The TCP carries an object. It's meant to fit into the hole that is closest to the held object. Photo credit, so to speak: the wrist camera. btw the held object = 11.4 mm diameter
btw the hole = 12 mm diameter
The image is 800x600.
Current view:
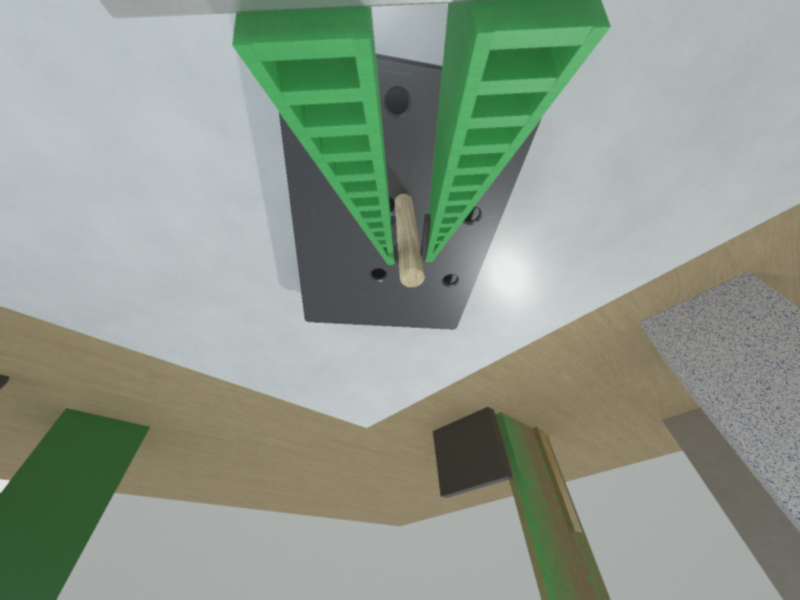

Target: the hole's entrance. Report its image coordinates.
(386, 206)
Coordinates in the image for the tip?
(403, 201)
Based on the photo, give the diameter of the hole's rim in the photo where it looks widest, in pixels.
18
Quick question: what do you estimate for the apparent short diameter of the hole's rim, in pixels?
17
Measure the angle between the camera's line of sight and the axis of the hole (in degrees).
27
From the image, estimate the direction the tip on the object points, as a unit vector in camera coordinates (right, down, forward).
[-0.06, -0.70, 0.71]
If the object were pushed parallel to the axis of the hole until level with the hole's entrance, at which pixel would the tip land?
(403, 200)
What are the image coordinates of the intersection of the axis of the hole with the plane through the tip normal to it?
(386, 207)
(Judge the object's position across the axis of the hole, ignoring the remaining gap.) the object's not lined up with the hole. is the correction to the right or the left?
to the left
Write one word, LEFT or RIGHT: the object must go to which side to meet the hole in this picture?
LEFT
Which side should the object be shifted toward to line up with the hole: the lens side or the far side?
the far side
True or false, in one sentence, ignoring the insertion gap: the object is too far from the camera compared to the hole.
False, it is not too far from the camera.
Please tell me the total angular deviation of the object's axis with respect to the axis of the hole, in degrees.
0
